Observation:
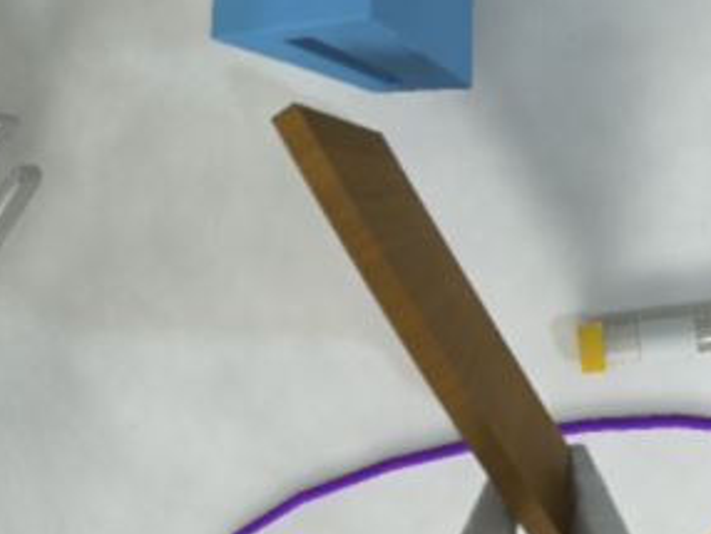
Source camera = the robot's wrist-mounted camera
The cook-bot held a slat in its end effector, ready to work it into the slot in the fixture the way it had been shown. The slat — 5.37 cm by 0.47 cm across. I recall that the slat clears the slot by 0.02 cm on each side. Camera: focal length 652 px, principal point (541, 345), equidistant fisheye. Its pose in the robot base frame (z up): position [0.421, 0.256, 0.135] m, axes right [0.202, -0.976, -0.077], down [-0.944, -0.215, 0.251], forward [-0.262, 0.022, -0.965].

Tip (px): (336, 126)
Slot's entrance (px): (356, 64)
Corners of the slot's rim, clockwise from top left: (281, 40), (310, 36), (408, 82), (387, 84)
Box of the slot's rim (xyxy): [281, 36, 408, 84]
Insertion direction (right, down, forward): [0.01, -0.97, -0.25]
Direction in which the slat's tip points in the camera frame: [-0.50, -0.84, -0.19]
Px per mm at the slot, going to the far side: 0.9
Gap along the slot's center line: 11.8 mm
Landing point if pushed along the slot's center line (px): (337, 65)
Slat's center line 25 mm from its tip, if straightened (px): (339, 256)

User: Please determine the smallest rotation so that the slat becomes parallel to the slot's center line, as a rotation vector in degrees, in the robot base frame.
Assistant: [0, 1, -30]

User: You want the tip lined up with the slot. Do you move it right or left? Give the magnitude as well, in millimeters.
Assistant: 3.8 mm right

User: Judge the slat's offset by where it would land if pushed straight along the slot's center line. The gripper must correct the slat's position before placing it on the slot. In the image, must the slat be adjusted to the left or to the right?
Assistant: To the right

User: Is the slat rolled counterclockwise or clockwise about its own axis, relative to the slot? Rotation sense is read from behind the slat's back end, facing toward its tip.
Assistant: Clockwise

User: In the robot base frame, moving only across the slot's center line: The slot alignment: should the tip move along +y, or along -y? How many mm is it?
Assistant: 3.6 mm -y

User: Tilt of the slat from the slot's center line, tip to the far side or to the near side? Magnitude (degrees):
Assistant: 11.4 degrees to the far side

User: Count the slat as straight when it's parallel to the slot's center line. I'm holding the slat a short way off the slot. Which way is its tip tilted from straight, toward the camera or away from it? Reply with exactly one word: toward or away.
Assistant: away

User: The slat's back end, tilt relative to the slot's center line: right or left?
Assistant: Right

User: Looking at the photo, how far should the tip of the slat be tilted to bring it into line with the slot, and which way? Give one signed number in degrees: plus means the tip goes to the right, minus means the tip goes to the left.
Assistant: 28.4°

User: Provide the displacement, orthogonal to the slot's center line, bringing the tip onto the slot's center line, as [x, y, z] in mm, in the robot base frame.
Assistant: [0.7, -3.6, -0.9]
